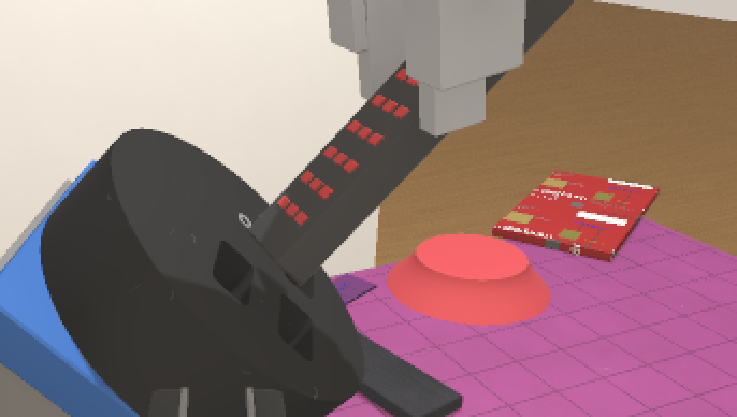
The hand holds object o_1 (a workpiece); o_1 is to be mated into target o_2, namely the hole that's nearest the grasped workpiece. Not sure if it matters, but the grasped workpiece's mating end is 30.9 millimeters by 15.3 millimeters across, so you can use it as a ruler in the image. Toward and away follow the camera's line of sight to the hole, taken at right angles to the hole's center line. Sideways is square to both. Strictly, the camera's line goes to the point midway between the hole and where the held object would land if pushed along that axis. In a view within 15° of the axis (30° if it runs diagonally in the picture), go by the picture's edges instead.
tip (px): [272, 257]
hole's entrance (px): [234, 271]
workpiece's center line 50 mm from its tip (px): [371, 153]
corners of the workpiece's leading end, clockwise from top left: [247, 231], [269, 251], [299, 285], [276, 264]
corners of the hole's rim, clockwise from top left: [221, 237], [254, 267], [247, 308], [211, 276]
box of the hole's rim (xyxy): [211, 237, 254, 308]
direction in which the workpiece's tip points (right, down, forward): [-0.68, 0.72, 0.15]
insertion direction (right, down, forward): [-0.67, 0.60, 0.43]
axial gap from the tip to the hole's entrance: 17 mm
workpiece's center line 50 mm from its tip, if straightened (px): [378, 163]
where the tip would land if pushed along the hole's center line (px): [240, 286]
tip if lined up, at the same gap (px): [265, 242]
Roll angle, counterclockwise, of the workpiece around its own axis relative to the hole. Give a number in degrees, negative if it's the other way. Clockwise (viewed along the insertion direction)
+18.4
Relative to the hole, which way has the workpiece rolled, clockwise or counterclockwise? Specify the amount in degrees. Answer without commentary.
counterclockwise, 18.4°
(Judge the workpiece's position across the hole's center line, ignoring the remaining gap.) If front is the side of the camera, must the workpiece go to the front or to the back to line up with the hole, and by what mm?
To the back, 5 mm.
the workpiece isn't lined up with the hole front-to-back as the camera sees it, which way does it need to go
back, away from the camera
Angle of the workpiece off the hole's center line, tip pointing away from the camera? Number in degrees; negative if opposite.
-16.9
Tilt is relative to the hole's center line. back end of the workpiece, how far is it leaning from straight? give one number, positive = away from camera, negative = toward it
+16.9°
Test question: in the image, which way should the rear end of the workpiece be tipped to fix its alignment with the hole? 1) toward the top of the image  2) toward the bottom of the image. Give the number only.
2
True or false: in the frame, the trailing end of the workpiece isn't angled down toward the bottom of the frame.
True
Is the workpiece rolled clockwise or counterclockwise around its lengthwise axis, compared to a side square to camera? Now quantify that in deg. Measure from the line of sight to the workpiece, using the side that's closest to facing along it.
counterclockwise, 34.1°
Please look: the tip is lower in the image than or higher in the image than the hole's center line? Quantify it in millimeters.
lower, 6 mm
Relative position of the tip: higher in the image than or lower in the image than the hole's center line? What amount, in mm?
lower, 6 mm
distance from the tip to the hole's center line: 8 mm
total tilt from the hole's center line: 17.5°
